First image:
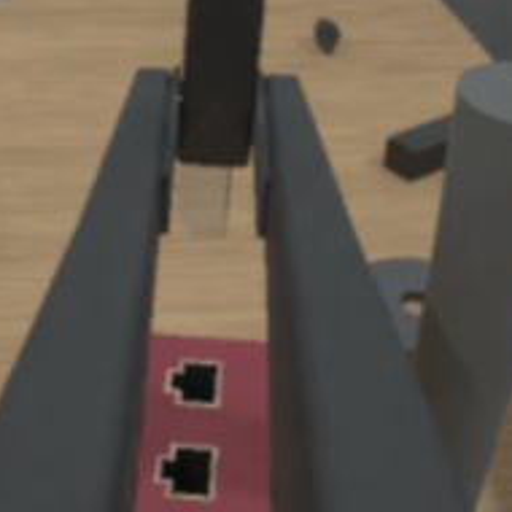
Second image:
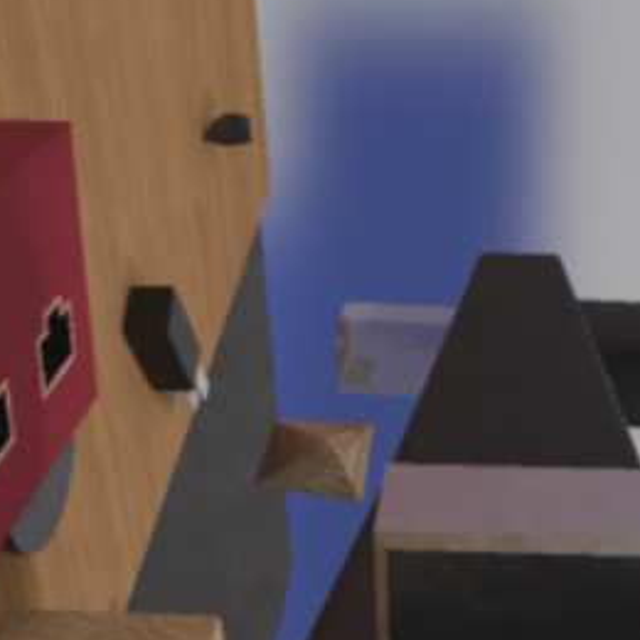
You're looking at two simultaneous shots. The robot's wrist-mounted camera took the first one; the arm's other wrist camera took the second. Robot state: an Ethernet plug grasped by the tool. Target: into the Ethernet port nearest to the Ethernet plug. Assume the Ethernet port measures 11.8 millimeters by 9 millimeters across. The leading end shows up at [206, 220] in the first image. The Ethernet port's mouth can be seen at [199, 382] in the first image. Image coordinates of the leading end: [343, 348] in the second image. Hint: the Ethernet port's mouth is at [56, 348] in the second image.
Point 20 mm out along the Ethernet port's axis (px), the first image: [205, 302]
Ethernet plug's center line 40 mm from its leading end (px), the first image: [224, 10]
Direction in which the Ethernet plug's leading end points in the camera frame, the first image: [-0.05, 0.90, 0.43]
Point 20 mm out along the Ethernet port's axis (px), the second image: [206, 353]
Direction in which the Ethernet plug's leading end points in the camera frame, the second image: [-1.00, -0.05, 0.07]
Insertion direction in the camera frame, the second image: [-1.00, -0.03, 0.06]
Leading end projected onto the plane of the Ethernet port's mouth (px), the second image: [57, 340]
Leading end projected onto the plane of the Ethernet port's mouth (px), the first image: [194, 380]
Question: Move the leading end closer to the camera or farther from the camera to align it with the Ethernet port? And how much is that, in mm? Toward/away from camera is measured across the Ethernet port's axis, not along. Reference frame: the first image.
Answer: Closer, 1 mm
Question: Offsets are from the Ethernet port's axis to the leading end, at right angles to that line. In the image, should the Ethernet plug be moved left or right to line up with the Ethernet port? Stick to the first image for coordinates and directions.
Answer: Right
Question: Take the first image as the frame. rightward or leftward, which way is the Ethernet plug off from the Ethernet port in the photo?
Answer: leftward
